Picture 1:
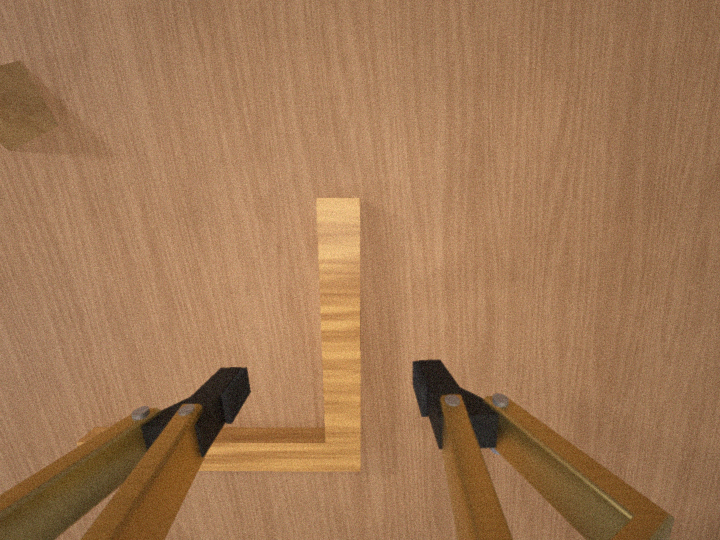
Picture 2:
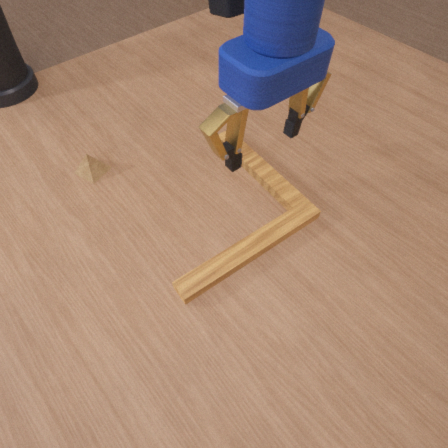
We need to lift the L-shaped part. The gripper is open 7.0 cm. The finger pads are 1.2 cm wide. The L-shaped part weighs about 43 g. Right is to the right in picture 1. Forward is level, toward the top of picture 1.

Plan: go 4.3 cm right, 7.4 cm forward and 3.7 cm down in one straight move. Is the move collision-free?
No
